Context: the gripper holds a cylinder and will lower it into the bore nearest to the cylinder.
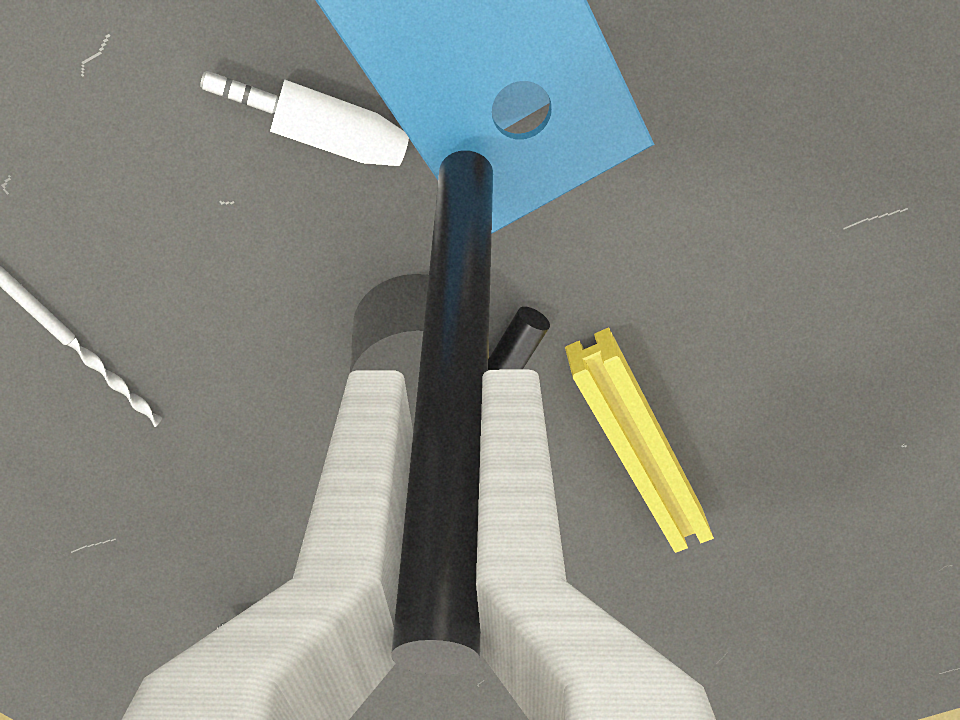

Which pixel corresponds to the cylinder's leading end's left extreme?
(439, 177)

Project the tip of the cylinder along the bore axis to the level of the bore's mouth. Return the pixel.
(464, 164)

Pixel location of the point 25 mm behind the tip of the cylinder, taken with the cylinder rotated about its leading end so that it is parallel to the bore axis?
(479, 257)

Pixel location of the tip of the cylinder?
(466, 173)

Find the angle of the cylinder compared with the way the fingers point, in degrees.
0

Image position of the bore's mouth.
(521, 110)

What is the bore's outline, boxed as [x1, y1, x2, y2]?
[491, 81, 551, 139]

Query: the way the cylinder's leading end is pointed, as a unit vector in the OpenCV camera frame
[0.03, -0.75, 0.66]

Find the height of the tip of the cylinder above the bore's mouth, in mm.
3.1

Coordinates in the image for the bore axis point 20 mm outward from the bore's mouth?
(539, 168)

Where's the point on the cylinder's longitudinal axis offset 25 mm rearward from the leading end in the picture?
(459, 283)

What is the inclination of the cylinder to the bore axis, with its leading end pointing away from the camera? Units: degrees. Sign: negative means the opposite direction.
-8

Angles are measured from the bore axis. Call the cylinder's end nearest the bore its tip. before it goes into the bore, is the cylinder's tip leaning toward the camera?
yes

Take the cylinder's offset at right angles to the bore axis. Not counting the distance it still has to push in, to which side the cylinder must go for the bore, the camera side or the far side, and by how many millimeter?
To the camera side, 6.4 mm.

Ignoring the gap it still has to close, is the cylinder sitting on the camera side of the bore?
No

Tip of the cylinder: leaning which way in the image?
Right
